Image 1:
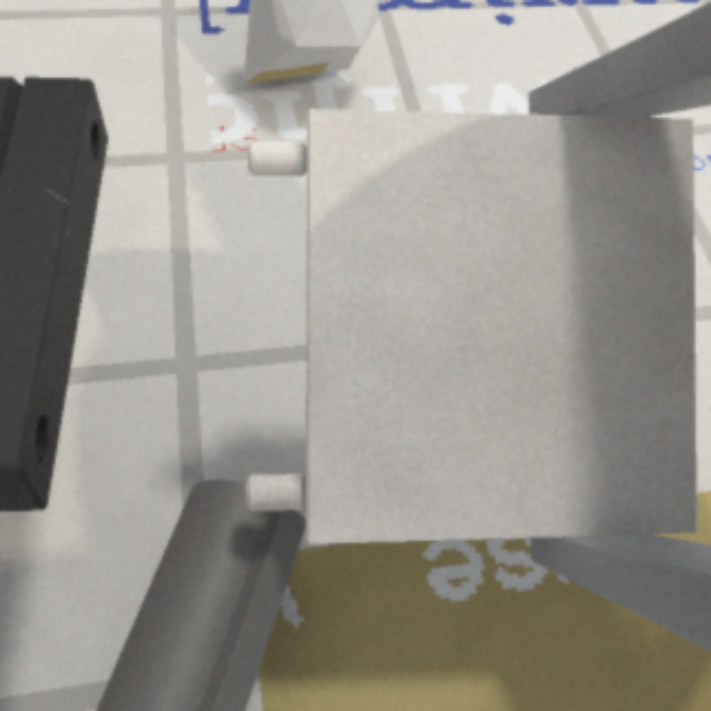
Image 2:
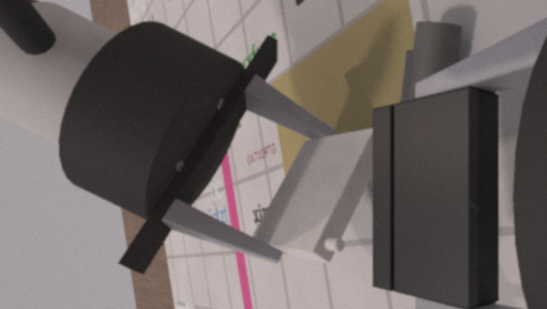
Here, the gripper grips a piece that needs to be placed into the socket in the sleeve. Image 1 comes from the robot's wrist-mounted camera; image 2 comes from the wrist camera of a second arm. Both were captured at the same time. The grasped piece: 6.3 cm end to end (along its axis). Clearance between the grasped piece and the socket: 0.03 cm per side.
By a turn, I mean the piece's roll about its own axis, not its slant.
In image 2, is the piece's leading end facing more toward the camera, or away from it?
toward
